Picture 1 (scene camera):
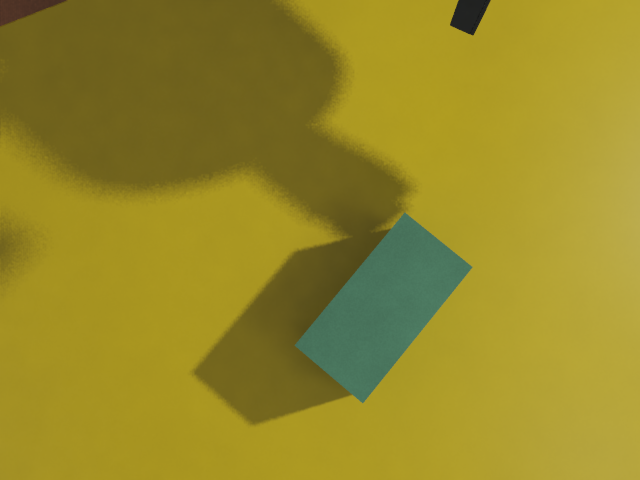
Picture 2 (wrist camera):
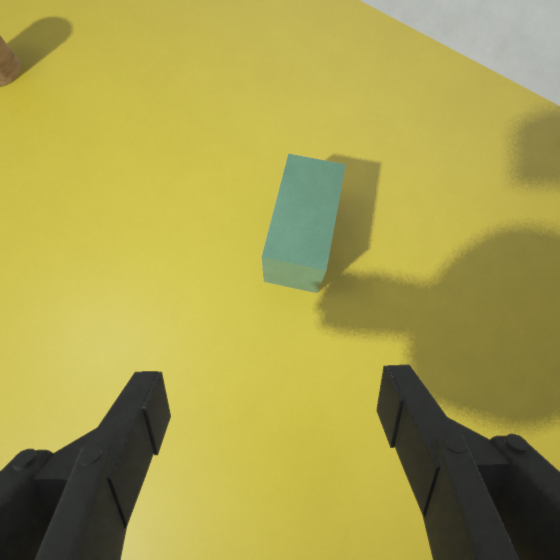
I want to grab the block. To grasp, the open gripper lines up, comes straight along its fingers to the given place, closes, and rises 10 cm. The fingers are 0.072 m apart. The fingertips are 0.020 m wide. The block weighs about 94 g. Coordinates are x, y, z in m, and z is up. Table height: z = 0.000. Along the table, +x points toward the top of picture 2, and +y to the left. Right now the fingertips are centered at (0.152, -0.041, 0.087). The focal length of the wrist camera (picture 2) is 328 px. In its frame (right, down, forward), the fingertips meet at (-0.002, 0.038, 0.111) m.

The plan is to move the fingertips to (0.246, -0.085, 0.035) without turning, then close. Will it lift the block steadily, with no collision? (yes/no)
no

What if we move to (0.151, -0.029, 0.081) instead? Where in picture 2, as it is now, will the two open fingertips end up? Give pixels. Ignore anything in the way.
(139, 398) and (342, 392)

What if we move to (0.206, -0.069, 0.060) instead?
(257, 272) and (408, 269)

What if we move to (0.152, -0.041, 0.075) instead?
(176, 394) and (370, 389)

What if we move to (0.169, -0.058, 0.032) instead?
(237, 360) and (375, 356)
